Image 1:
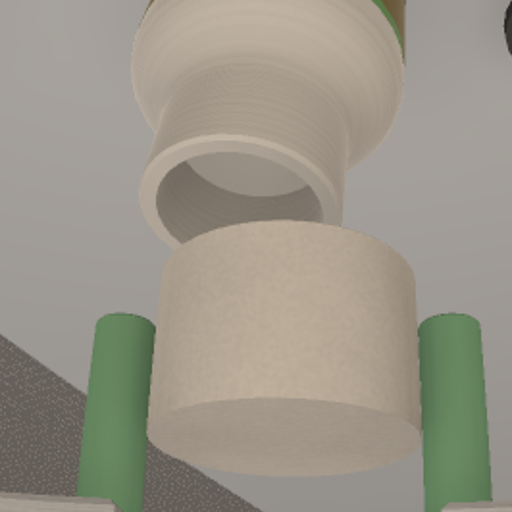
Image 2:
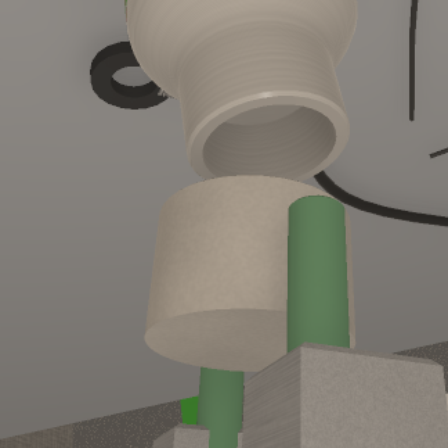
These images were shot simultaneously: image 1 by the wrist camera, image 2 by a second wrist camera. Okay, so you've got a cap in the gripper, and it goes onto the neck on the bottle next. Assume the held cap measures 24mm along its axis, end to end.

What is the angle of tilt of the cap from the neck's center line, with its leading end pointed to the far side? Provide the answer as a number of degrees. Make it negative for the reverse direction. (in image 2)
1

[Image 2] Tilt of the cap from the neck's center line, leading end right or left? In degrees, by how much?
11° right

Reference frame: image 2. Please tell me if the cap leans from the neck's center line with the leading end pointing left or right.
right

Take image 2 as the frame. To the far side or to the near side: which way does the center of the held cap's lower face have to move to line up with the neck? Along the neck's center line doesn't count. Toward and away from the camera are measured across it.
near side
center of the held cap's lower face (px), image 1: (288, 285)
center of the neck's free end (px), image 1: (238, 213)
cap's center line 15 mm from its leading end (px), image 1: (285, 380)
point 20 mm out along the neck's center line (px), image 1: (218, 318)
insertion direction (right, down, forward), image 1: [0.08, -0.79, 0.61]
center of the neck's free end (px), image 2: (270, 148)
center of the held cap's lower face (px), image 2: (255, 225)
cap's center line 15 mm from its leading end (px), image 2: (252, 296)
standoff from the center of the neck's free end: 12.1 mm
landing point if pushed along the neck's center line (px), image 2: (246, 173)
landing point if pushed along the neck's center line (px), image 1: (296, 223)
